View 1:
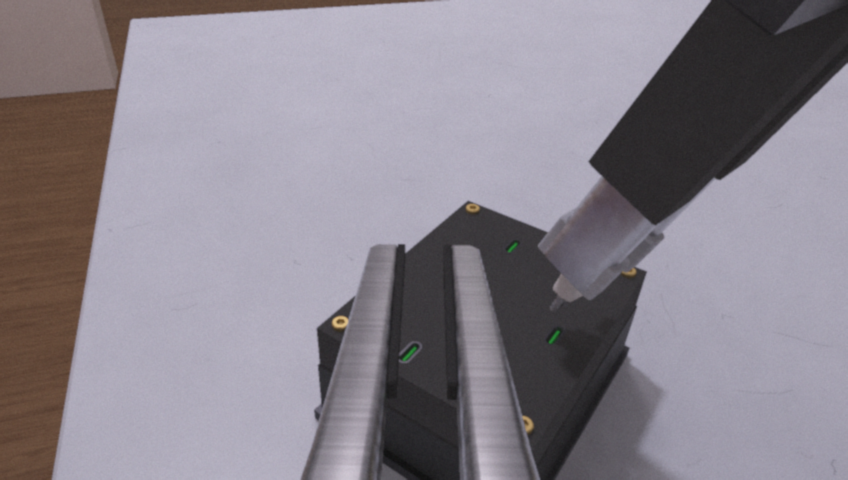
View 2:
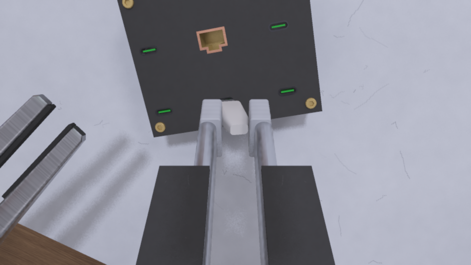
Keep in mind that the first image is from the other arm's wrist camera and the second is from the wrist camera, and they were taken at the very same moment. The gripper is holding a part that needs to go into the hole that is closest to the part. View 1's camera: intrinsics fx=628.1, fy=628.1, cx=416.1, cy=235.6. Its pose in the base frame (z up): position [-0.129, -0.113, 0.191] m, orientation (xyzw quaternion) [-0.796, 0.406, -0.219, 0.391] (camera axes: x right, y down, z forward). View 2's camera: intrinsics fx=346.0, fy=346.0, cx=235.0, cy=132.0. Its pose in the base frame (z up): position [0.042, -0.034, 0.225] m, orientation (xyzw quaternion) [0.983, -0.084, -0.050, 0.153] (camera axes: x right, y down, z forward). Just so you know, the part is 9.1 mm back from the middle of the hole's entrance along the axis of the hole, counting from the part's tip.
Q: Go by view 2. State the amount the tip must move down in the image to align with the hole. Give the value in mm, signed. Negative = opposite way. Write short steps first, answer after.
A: Tip at (226, 101), hole at (224, 101)
Gap along the axis ≈ 9.1 mm
Pushed straight in, it lands at (228, 97)
Its miss has a component of 4.1 px up in the image
Scale that way ≈ 1.84 px/mm
Offset = 4.1 / 1.84 = 2.2 mm
Answer: +2.2
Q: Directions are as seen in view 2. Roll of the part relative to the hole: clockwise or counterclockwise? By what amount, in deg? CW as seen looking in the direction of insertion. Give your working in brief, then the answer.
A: Across its tip, its midline runs from (218, 102) to (234, 101)
Matched to the hole, that would run from (218, 103) to (234, 99)
So it's rolled about 11° clockwise
Answer: clockwise, 11°
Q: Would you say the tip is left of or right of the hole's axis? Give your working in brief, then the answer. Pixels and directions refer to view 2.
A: Tip at (226, 101), hole at (224, 101)
Gap along the axis ≈ 9.1 mm
Pushed straight in, it lands at (228, 97)
Its miss has a component of 3.8 px right
Scale that way ≈ 1.87 px/mm
Offset = 3.8 / 1.87 = 2.0 mm
Answer: right
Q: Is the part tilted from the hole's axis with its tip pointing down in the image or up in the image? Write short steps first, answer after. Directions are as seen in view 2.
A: Tip at (226, 101)
20 mm back along its center line: (234, 119)
If it were straight, that would be at (222, 111)
The difference has a component of 8.1 px down in the image
At about 2.12 px/mm, that's 8.1 / 2.12 = 3.8 mm
Its back end leans asin(3.8 / 20) = 11° that way, so its tip points up in the image
Answer: up
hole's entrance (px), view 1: (554, 335)
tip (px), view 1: (557, 308)
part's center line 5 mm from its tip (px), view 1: (564, 296)
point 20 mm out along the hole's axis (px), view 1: (565, 288)
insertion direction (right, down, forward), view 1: [-0.03, 0.80, 0.60]
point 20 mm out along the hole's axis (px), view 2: (220, 111)
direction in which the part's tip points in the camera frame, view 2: [-0.20, -0.48, 0.85]
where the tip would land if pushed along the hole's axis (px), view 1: (552, 328)
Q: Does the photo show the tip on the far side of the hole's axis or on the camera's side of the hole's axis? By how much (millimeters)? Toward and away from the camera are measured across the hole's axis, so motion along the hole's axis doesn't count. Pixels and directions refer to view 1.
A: far side, 2.8 mm
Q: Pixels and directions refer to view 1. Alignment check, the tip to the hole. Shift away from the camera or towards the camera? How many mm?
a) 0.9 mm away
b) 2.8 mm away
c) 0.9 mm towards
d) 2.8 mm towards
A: d
